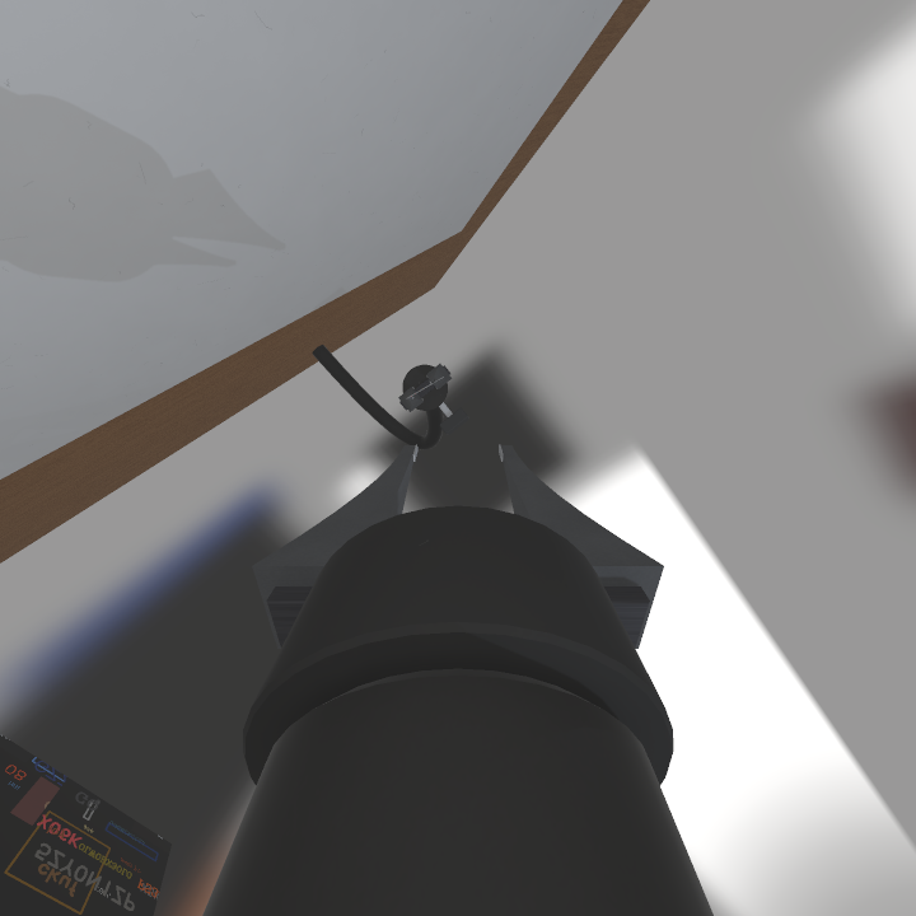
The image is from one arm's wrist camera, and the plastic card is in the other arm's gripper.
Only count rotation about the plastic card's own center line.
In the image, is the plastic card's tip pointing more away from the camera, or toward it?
Toward
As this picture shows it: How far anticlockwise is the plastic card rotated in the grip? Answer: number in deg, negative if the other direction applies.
-9
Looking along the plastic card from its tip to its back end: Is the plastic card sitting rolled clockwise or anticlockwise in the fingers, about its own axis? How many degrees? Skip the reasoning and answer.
9° clockwise
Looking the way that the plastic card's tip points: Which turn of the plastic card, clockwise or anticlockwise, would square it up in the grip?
Clockwise
